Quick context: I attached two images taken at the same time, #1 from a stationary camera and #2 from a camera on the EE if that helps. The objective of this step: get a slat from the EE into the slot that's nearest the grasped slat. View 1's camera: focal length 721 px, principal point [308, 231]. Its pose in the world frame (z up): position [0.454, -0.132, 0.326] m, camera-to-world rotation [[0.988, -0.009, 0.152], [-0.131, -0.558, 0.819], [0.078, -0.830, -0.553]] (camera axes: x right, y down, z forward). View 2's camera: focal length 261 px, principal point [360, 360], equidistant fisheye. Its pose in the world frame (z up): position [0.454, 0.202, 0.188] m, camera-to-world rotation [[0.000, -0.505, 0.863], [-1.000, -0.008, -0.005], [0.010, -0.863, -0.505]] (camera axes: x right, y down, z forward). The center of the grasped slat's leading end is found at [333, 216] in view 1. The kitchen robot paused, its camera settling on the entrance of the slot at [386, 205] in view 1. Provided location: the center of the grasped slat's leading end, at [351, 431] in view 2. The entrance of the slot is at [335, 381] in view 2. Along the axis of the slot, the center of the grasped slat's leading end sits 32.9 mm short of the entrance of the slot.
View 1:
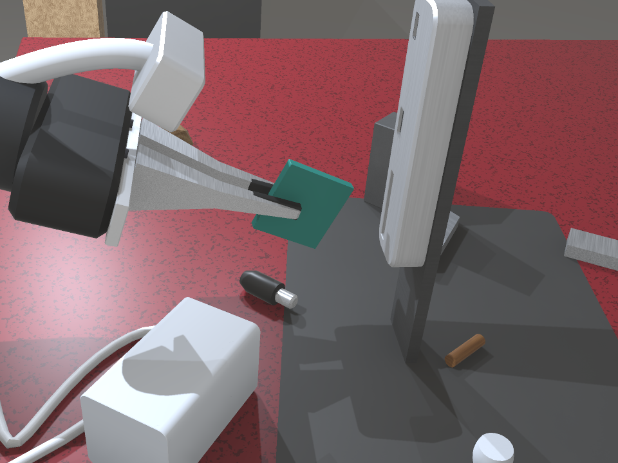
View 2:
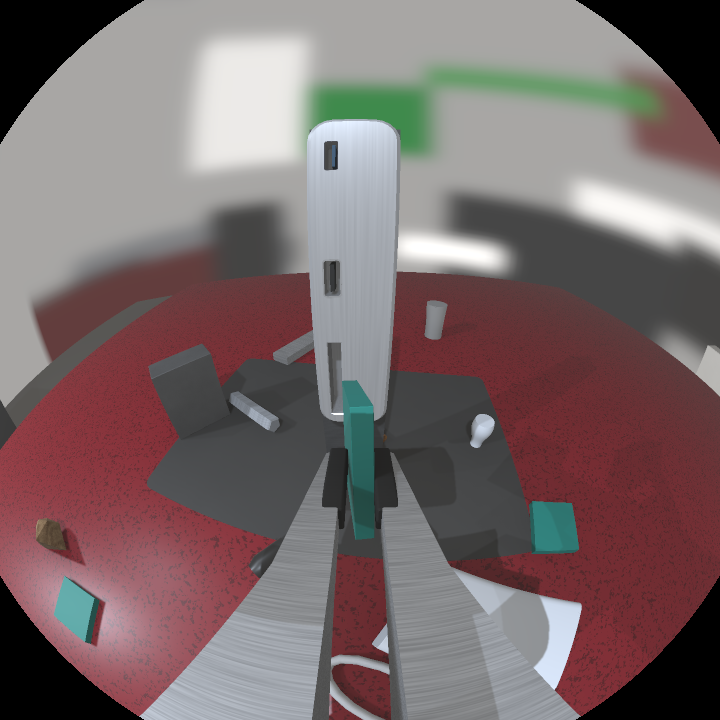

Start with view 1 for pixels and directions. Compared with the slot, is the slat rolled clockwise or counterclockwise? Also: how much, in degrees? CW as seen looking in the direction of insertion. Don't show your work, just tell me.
Counterclockwise, 0.6°
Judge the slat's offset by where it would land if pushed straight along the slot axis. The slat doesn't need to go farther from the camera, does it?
Yes, it does.
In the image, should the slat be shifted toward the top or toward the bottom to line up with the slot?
Toward the top
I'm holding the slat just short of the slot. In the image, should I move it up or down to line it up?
up
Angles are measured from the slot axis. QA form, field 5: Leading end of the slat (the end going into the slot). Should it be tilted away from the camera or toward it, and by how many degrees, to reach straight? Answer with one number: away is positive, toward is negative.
-19.9°
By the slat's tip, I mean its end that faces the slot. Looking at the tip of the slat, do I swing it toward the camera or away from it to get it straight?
Toward
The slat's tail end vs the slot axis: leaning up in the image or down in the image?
Up
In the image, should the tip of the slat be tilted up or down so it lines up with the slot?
up
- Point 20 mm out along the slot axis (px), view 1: [353, 205]
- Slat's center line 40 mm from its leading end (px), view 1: [272, 194]
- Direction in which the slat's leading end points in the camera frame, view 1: [0.84, 0.29, 0.46]
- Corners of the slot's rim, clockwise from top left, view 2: [327, 343], [340, 343], [343, 413], [332, 413]
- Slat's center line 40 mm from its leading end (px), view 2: [363, 481]
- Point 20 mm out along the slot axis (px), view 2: [332, 407]
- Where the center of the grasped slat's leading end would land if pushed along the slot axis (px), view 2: [352, 385]
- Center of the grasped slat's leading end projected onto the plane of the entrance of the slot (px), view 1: [389, 216]
